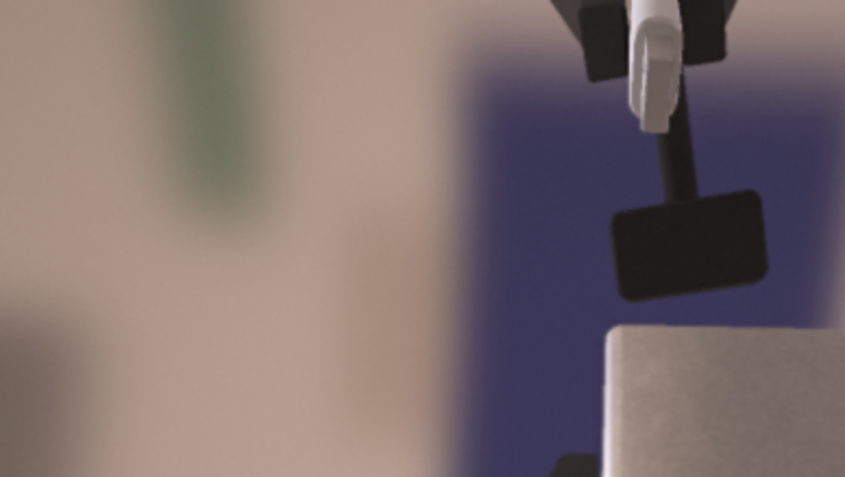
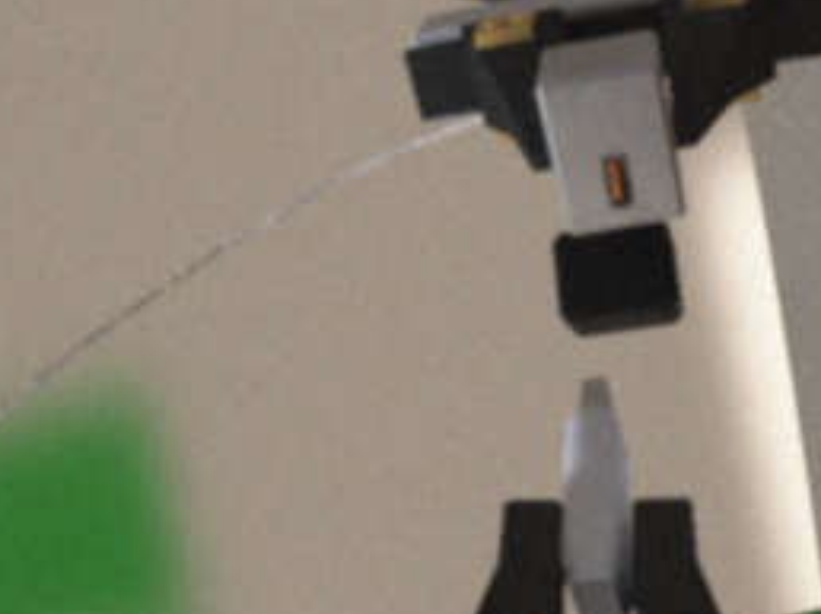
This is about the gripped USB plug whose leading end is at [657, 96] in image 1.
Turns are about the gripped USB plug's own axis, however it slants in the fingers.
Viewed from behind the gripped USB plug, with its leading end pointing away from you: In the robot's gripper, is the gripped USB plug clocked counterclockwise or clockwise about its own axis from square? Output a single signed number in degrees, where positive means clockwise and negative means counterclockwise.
-11
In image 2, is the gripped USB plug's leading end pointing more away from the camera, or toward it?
away
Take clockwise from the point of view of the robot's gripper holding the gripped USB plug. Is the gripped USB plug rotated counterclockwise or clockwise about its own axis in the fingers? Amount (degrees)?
counterclockwise, 11°
